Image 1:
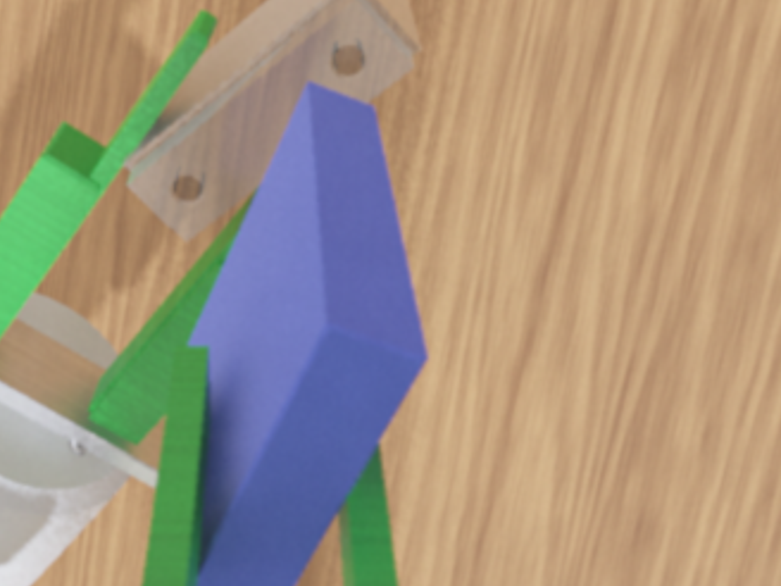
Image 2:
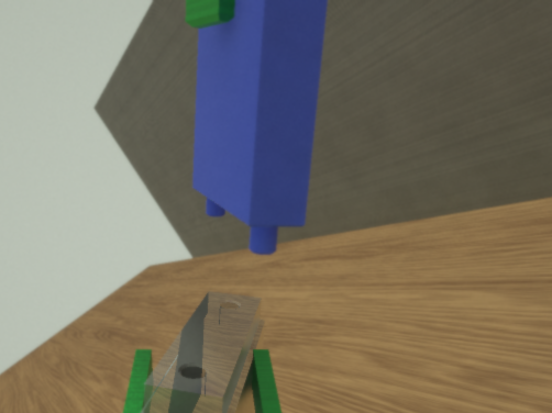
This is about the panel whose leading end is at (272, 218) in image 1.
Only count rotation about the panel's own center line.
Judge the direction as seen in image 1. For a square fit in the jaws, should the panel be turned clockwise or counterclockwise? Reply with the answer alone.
Counterclockwise

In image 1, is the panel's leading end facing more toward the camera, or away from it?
Away
